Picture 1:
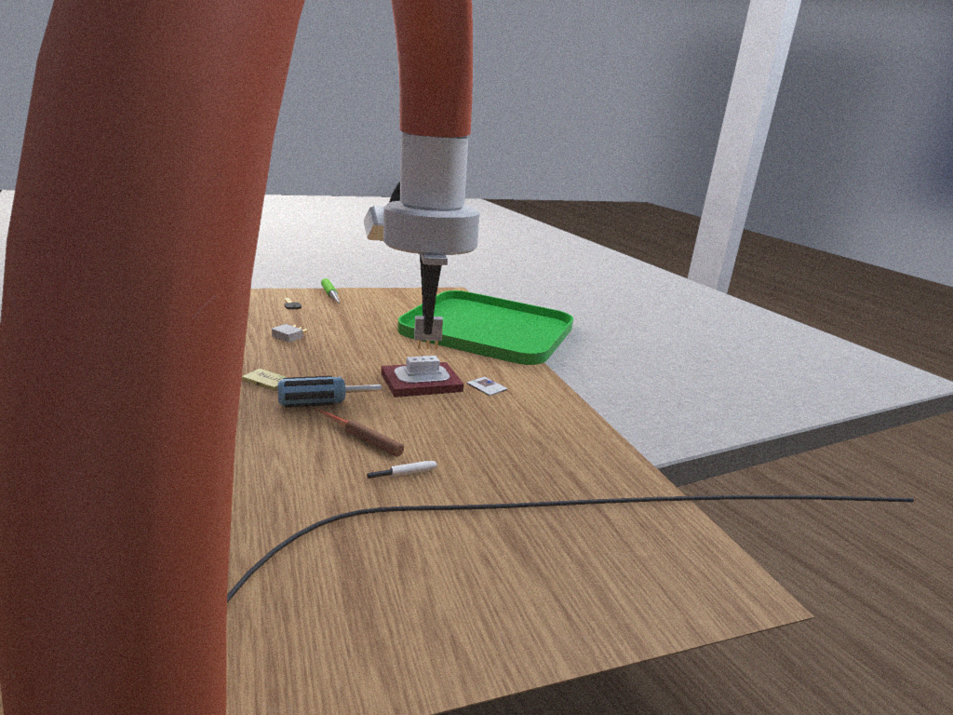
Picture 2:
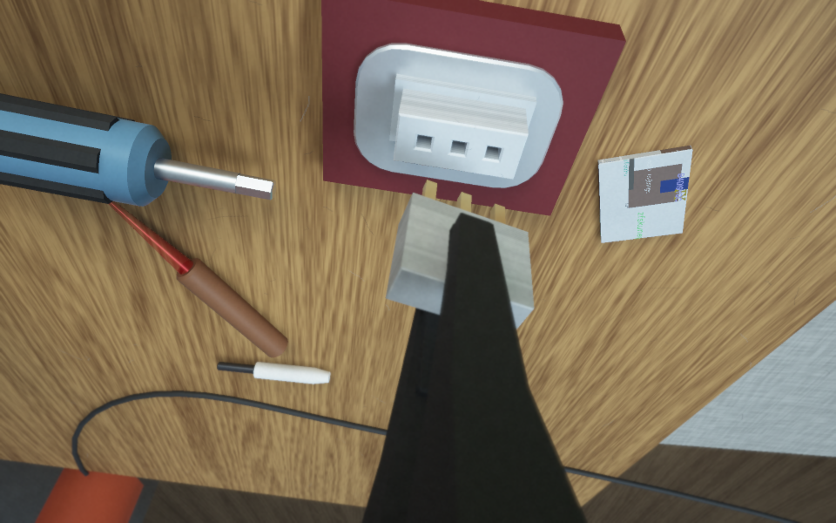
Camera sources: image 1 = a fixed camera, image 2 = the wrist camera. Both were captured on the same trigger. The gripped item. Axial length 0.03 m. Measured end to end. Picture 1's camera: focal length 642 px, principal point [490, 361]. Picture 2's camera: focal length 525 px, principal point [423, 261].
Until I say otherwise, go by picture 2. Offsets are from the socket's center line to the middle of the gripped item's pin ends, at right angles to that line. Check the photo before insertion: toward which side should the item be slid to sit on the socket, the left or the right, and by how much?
The left, 2 mm

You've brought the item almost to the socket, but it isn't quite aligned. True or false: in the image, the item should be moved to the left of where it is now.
True

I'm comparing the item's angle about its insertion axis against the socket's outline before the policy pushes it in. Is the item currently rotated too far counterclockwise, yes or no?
No.

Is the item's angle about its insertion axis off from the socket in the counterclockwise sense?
No.

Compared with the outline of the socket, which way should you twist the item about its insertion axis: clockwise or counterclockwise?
Twist it counterclockwise.

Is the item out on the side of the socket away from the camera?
Yes

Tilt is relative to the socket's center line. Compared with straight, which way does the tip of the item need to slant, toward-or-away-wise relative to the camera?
Toward the camera
